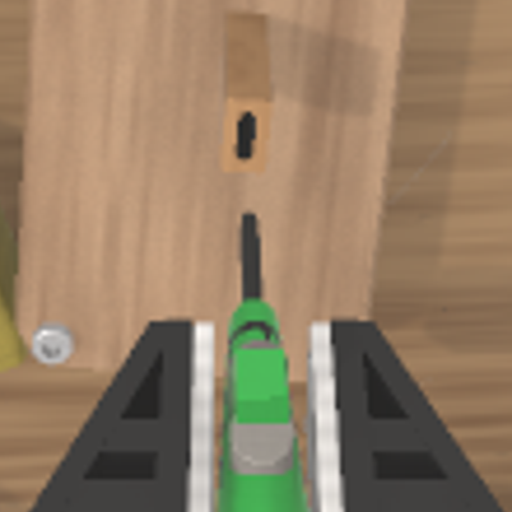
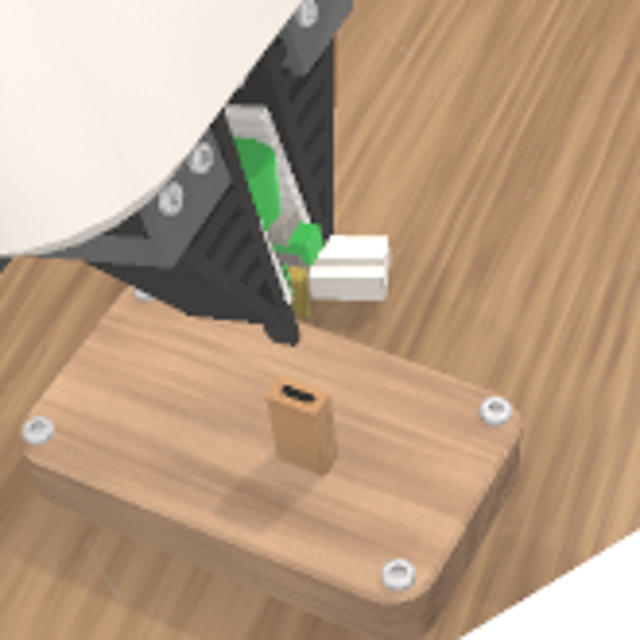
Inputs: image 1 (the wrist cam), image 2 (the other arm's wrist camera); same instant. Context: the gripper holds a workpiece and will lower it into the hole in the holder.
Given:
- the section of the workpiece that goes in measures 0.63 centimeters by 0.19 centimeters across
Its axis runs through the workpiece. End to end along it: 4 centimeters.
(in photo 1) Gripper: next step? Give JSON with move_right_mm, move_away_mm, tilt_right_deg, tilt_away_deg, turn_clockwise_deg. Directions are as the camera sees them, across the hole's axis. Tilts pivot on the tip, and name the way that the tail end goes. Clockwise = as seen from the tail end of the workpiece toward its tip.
{"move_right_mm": -0.1, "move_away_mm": -0.6, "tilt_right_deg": -1, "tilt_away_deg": -6, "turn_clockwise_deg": 5}
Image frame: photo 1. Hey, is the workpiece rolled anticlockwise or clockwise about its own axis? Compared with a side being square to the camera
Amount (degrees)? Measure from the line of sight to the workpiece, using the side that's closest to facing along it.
clockwise, 2°
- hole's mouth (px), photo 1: (246, 136)
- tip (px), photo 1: (249, 229)
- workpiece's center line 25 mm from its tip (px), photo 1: (260, 467)
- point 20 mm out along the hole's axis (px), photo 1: (249, 269)
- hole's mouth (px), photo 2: (297, 394)
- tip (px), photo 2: (285, 341)
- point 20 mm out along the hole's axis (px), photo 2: (285, 316)
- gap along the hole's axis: 13.8 mm
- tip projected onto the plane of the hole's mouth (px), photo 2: (294, 394)
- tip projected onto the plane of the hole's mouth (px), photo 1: (247, 141)
